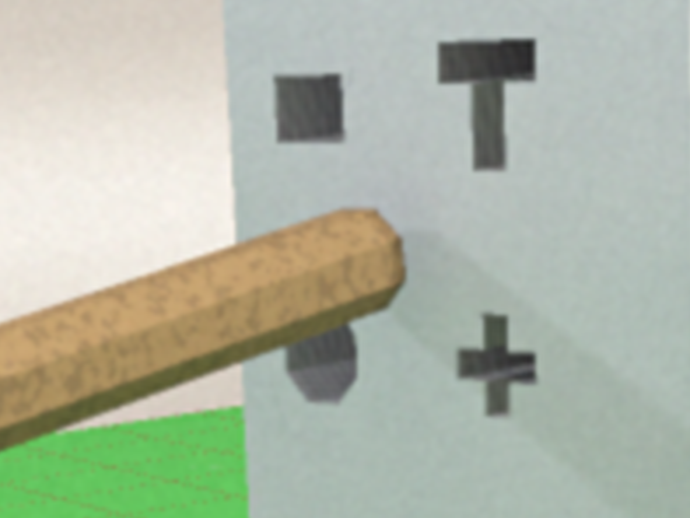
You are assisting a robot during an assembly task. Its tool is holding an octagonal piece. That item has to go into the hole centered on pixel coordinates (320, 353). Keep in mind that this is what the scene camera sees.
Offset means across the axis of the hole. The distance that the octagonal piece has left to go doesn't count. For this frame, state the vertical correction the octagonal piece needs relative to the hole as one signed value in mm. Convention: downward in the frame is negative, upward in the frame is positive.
-9.3 mm
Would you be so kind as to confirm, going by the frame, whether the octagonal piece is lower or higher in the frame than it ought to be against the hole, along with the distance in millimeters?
Higher, 9.3 mm
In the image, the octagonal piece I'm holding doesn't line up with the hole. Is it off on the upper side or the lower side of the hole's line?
upper
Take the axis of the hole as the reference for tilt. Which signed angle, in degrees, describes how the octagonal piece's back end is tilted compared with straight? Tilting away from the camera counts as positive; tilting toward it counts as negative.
-2°
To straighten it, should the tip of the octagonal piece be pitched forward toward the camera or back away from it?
The tip should be pitched forward toward the camera.
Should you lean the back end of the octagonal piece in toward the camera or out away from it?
away
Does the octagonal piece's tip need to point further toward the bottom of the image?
Yes
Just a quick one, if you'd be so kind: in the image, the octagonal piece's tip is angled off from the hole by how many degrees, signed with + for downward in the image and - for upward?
-7°
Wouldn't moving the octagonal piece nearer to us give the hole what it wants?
No
